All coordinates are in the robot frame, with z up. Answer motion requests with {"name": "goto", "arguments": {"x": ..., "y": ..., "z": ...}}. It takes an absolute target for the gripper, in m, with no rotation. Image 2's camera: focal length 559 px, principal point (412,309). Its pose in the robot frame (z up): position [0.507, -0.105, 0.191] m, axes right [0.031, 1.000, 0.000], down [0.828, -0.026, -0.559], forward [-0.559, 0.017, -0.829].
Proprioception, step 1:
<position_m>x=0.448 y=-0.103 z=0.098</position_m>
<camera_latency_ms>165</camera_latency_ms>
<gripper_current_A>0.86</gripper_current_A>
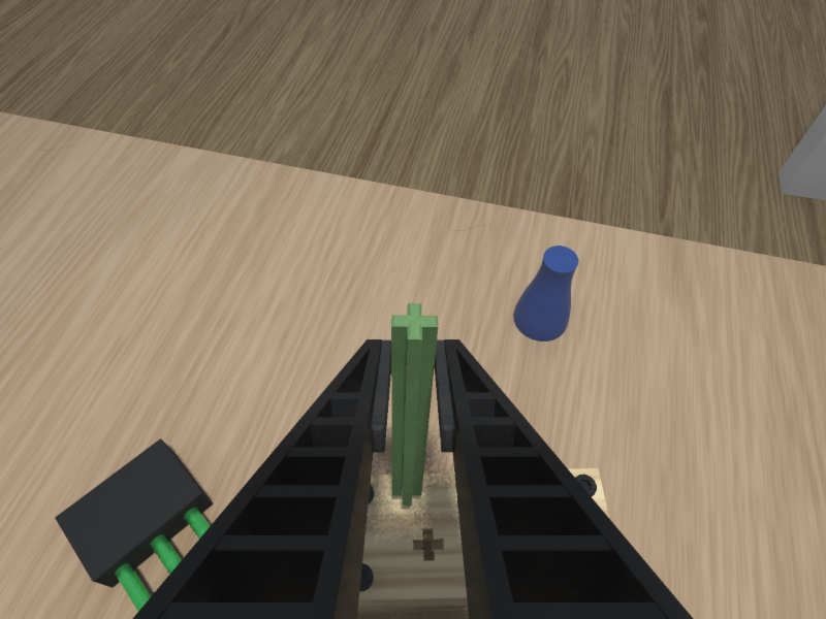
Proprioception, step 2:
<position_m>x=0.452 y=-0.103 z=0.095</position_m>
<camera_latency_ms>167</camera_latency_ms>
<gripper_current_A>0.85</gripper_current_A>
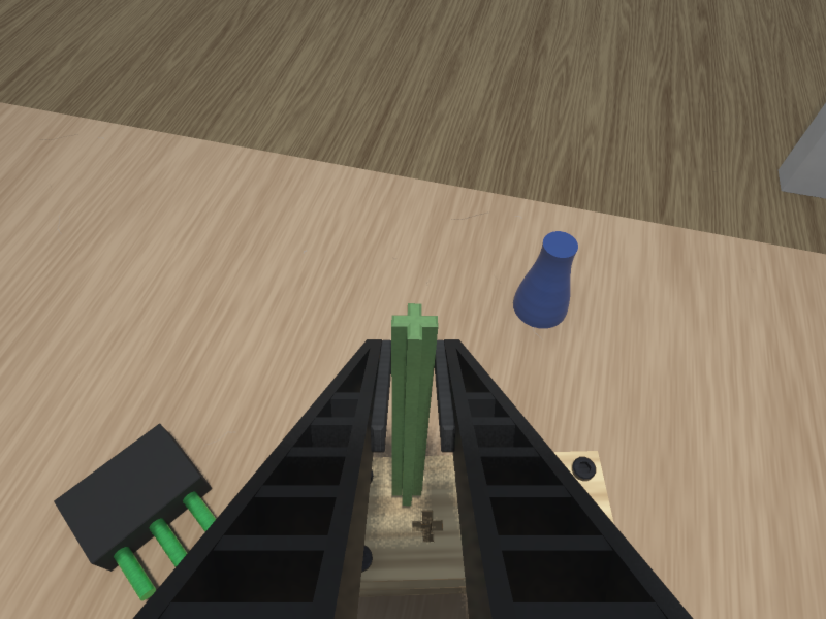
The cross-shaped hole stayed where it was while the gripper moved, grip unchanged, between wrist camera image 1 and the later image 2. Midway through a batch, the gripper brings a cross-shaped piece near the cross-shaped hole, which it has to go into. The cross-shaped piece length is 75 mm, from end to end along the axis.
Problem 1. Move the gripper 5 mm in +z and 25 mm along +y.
{"name": "goto", "arguments": {"x": 0.452, "y": -0.078, "z": 0.100}}
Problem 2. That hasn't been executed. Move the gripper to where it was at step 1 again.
{"name": "goto", "arguments": {"x": 0.448, "y": -0.103, "z": 0.098}}
